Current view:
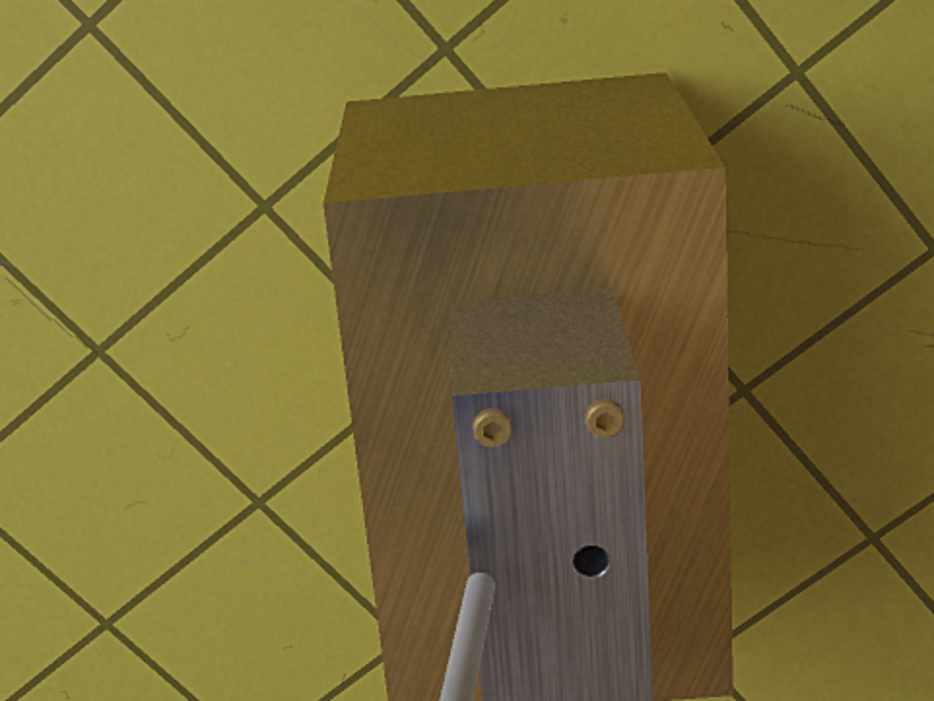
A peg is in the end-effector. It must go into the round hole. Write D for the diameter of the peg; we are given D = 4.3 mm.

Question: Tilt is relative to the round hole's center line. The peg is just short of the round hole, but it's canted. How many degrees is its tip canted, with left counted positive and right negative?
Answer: -8°
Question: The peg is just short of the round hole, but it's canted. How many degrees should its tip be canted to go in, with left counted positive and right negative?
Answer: +8°
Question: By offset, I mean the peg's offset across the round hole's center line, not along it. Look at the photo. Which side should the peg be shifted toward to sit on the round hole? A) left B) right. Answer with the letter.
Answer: B
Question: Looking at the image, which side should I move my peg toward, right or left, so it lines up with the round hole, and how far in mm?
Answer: Right, 17.1 mm
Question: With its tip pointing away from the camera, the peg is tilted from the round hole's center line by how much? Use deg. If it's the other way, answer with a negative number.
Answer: +1
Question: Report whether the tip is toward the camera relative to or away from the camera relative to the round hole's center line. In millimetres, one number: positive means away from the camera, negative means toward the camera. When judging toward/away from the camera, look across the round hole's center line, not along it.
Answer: -3.0
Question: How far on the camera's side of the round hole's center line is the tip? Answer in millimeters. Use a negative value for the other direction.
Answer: +3.0
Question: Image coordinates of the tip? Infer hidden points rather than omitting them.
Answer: (481, 583)
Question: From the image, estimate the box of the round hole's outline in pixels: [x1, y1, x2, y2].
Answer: [573, 546, 608, 577]
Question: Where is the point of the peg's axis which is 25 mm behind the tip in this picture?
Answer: (460, 683)
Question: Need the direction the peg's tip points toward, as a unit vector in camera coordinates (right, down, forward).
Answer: [0.14, -0.40, 0.91]
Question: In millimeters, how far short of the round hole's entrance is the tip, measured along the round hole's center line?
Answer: 7.7 mm
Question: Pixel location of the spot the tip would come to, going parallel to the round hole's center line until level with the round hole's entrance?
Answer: (479, 557)
